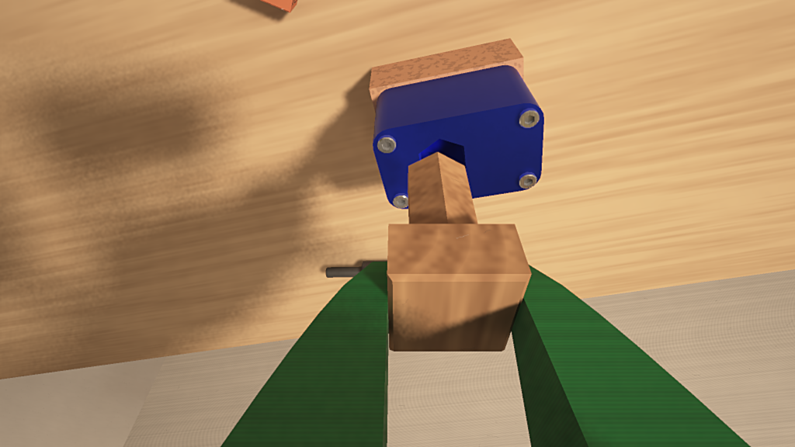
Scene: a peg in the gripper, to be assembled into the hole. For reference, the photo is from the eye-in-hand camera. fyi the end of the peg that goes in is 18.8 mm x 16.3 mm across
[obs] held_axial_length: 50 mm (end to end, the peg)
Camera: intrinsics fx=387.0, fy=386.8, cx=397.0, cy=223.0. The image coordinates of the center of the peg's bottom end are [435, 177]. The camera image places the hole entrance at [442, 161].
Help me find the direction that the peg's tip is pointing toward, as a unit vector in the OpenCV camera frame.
[0.00, -0.67, 0.74]
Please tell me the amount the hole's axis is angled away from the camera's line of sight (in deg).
33
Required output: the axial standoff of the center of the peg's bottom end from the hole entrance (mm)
28.5
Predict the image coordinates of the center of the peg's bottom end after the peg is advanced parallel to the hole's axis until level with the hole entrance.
[429, 130]
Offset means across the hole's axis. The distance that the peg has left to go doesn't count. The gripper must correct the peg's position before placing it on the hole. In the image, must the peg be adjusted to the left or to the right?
To the right
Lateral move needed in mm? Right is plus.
3.2 mm
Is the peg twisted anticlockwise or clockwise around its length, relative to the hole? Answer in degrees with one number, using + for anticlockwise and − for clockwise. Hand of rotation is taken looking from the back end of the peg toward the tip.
-12
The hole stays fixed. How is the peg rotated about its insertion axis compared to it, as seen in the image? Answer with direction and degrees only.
clockwise 12 degrees
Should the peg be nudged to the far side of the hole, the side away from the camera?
Yes
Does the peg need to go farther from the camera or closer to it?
Farther from the camera, by 13.4 mm.
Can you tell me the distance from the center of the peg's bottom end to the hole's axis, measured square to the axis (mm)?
13.8
